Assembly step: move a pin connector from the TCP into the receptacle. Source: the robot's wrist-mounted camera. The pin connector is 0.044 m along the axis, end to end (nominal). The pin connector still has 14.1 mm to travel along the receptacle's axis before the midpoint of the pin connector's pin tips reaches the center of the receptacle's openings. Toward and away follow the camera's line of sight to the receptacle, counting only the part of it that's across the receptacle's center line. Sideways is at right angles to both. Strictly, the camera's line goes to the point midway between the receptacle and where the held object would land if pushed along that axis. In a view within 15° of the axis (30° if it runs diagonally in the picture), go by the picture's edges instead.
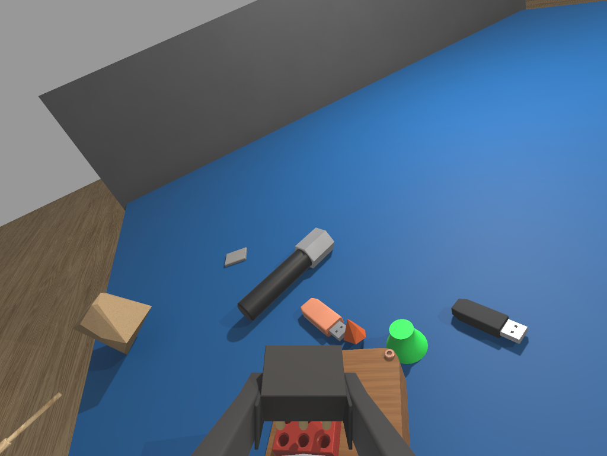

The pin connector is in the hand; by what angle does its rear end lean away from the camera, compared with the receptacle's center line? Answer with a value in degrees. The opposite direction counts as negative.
-15
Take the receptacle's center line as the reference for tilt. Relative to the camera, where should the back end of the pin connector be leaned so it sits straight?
Away from the camera
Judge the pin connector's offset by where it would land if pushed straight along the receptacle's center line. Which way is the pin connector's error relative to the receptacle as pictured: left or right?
Right
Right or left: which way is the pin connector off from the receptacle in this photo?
It's off to the right.
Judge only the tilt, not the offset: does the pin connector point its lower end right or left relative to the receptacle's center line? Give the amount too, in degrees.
Left, 14 degrees
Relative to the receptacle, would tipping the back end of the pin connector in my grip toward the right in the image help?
No
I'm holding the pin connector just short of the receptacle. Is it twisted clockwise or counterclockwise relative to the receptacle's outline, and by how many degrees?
Counterclockwise, 10 degrees.
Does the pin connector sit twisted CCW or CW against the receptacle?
It sits twisted 10° CCW.
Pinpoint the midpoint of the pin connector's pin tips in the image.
(303, 413)
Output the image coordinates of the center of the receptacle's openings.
(304, 428)
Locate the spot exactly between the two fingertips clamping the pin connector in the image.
(303, 390)
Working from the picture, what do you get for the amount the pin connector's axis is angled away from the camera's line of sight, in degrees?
24 degrees
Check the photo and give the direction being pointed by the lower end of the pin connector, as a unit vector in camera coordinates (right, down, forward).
[0.00, 0.79, 0.62]
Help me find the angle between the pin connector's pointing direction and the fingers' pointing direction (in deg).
52 degrees
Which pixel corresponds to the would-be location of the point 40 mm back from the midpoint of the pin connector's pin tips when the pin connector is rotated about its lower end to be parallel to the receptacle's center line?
(274, 371)
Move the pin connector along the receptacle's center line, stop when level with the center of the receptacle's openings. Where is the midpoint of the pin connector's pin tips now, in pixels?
(312, 426)
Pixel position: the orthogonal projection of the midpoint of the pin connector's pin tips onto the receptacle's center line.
(295, 416)
